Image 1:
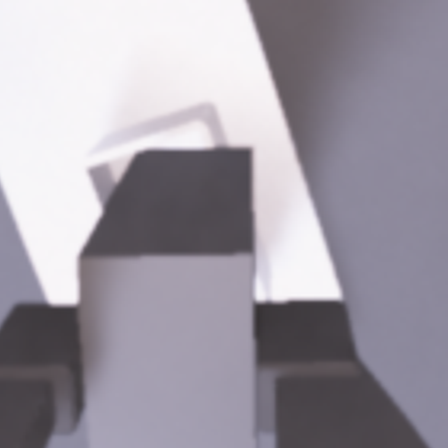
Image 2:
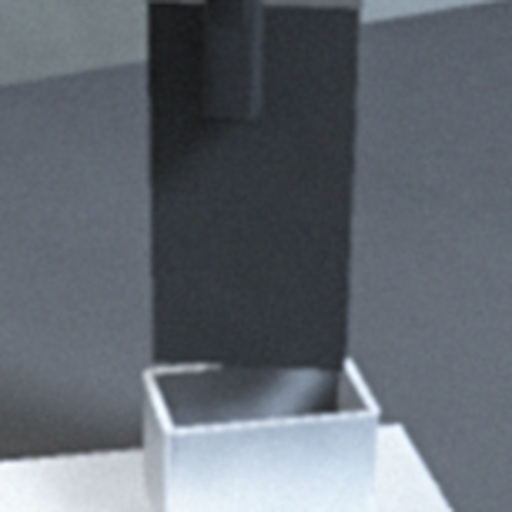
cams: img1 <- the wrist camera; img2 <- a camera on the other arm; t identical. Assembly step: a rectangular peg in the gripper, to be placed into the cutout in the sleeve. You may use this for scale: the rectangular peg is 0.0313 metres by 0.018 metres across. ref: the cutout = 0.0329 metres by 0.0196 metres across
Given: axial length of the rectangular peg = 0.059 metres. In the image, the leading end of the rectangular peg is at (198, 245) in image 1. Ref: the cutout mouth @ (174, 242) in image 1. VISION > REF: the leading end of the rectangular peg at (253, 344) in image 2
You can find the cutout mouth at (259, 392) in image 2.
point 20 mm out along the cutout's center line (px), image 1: (160, 281)
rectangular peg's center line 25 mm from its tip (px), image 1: (188, 296)
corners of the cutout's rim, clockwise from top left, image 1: (84, 167), (198, 129), (262, 315), (153, 348)
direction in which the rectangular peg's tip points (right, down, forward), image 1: [0.00, -0.37, 0.93]
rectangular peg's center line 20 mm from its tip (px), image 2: (254, 230)
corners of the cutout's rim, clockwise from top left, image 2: (150, 373), (340, 357), (371, 411), (172, 429)
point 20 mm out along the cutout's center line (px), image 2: (262, 281)
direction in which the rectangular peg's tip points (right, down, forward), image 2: [-0.03, 0.86, 0.52]
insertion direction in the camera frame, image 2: [-0.04, 0.84, 0.54]
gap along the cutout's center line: 0.0065 m
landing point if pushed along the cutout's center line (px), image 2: (252, 379)
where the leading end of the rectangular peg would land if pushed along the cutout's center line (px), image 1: (201, 233)
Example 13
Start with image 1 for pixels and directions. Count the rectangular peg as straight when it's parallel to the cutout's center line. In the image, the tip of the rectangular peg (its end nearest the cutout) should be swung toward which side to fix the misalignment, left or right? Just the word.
right
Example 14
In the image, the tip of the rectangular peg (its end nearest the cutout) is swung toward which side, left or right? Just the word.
left
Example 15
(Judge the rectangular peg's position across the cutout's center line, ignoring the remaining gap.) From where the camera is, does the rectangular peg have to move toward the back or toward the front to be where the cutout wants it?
back
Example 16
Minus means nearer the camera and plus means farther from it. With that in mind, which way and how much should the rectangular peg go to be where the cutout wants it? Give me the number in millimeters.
+2.9 mm
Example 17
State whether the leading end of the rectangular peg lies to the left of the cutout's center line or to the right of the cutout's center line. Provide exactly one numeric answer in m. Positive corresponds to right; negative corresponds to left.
+0.0037
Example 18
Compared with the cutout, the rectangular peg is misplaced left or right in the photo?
Right
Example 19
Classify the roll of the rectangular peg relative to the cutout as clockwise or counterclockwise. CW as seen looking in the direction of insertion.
clockwise
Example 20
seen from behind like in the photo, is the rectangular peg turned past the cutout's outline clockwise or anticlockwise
clockwise
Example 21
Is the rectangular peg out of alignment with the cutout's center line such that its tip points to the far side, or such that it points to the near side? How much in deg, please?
1 degree to the far side
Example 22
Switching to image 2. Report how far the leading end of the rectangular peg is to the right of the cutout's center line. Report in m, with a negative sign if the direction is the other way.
-0.0012
